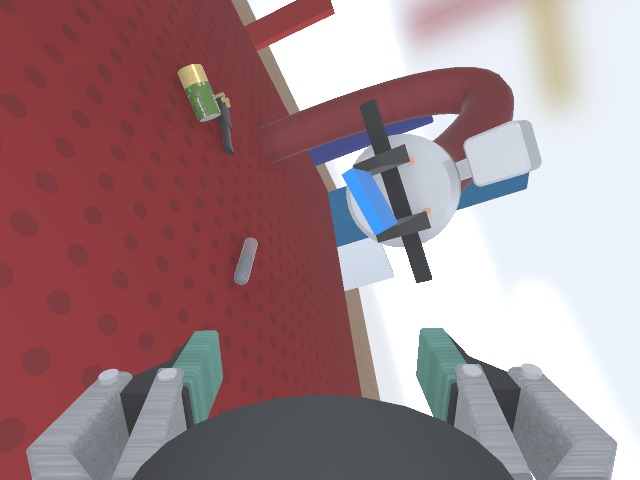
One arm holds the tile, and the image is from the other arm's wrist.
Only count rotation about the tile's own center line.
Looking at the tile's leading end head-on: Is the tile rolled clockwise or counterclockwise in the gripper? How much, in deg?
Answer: Counterclockwise, 11°
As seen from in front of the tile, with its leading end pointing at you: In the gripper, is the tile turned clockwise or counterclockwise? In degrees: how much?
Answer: Counterclockwise, 11°
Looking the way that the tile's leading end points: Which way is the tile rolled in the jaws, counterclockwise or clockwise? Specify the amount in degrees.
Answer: Clockwise, 11°
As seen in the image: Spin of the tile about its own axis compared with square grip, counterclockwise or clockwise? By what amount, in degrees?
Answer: Counterclockwise, 11°
